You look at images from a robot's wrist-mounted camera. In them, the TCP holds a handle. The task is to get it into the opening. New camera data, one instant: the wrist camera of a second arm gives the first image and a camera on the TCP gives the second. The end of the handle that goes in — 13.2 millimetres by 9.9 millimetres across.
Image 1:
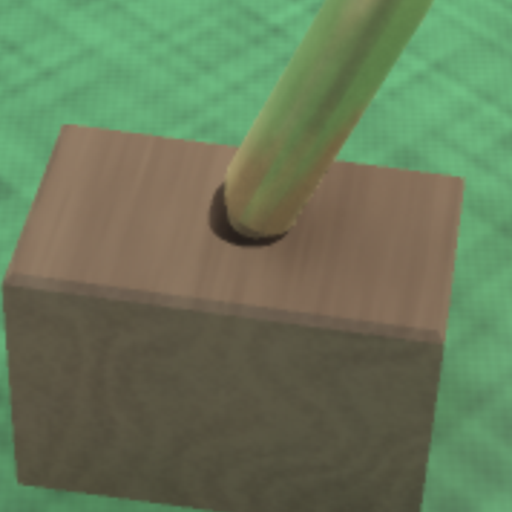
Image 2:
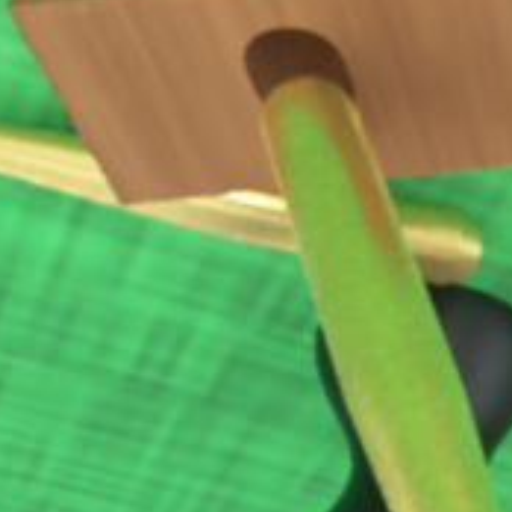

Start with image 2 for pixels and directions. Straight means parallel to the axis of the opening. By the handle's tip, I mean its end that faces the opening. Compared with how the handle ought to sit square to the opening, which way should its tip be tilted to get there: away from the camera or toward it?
Toward it
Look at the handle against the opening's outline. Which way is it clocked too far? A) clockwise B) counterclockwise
B
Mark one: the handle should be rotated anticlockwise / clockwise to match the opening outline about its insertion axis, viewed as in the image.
clockwise
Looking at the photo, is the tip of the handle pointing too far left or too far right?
It's pointing too far left.
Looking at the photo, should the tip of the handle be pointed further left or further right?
It should be pointed further right.
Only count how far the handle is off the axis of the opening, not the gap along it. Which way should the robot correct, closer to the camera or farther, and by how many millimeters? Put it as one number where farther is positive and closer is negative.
-2.2 mm
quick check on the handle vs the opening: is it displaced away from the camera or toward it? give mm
away from the camera, 2.2 mm
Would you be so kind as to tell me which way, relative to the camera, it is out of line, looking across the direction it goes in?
Away from the camera
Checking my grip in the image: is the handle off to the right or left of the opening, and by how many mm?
Right, 0.9 mm
